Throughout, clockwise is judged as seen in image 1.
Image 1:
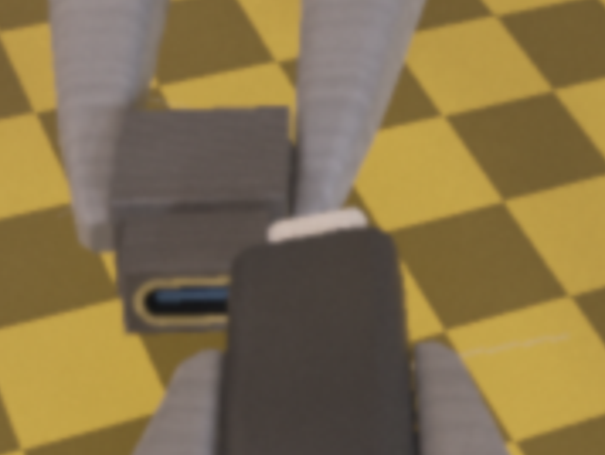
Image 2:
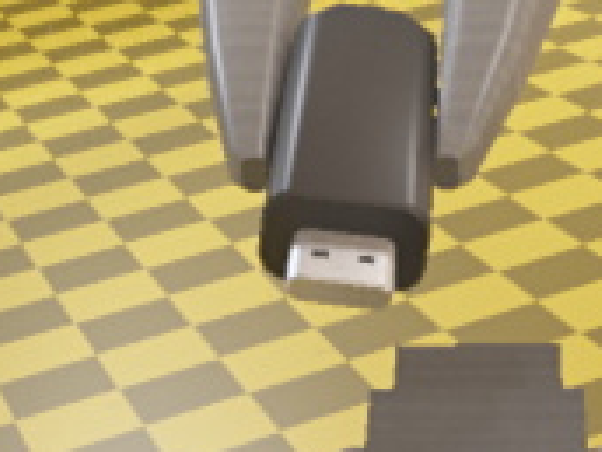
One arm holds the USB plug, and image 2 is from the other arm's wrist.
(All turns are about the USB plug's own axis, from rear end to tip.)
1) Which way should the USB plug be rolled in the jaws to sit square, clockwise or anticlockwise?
clockwise
